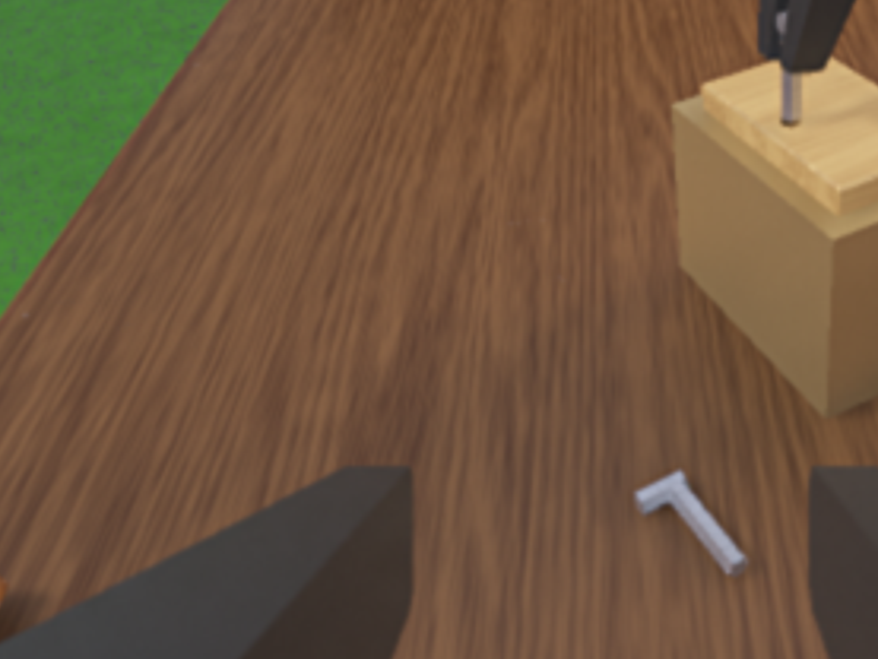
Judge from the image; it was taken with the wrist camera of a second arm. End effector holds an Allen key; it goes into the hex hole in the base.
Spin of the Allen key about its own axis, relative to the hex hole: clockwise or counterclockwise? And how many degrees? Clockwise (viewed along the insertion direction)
Unclear from this view: somewhere between 27° clockwise and 38° counterclockwise. I'd look again from closer, or from another side.

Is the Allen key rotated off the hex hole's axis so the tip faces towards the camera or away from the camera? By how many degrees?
Unclear from this view: probably between 21° towards and 12° away. I'd look again from closer, or from another side.

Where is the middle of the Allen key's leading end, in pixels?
(790, 116)

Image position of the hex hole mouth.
(790, 122)

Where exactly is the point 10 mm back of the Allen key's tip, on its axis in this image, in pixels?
(791, 89)

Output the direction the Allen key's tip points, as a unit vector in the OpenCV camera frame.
[0.07, 0.85, 0.53]

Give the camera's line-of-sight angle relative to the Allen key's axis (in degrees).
59°

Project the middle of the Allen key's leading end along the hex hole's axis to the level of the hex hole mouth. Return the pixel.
(790, 122)
